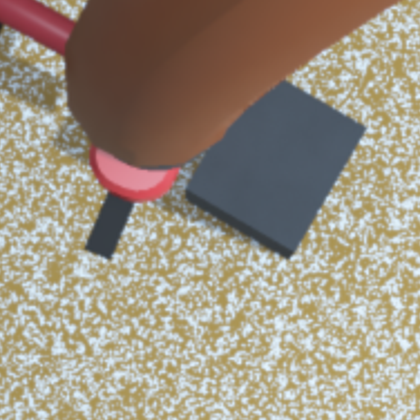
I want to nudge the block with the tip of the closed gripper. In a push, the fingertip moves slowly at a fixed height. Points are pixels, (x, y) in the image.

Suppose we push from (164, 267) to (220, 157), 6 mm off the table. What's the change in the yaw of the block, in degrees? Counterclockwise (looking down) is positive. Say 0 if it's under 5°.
-31
